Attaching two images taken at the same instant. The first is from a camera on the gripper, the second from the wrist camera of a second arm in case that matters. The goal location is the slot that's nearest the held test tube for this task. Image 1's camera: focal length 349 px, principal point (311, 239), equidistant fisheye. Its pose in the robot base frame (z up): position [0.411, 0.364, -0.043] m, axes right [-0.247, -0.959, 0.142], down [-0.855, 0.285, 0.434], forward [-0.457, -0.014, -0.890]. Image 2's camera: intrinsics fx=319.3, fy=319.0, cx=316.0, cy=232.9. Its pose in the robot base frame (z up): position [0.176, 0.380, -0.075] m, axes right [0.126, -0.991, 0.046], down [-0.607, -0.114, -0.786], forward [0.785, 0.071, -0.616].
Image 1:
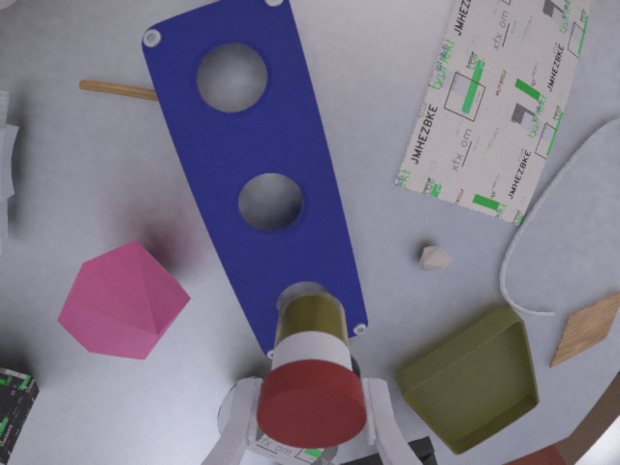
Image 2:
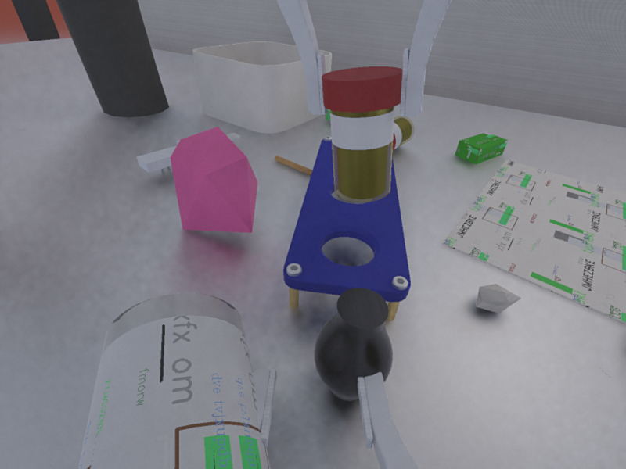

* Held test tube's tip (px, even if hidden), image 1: (311, 315)
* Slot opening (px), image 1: (305, 307)
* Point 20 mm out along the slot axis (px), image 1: (310, 333)
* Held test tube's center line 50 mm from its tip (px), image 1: (311, 412)
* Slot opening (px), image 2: (348, 244)
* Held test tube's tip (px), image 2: (362, 190)
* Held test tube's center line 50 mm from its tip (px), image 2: (361, 82)
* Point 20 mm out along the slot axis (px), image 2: (353, 212)
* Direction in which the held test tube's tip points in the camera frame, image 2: [0.08, 0.82, 0.56]
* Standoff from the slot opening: 24.6 mm
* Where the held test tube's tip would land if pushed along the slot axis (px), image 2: (356, 229)
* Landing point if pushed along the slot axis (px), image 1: (304, 284)

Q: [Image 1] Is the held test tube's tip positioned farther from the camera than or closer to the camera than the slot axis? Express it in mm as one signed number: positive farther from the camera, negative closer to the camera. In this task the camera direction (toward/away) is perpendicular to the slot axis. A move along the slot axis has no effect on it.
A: -14.0

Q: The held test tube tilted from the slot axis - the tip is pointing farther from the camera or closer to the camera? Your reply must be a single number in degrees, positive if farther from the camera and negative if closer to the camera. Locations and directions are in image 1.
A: +2

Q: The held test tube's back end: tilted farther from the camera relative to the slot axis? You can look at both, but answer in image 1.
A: No

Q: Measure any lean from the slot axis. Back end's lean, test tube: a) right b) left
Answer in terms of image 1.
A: b

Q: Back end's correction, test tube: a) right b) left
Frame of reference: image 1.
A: a

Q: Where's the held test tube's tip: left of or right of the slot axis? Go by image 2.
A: Right

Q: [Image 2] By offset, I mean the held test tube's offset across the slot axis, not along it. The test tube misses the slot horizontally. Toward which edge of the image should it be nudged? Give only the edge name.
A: left

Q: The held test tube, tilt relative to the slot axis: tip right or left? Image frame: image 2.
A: Right
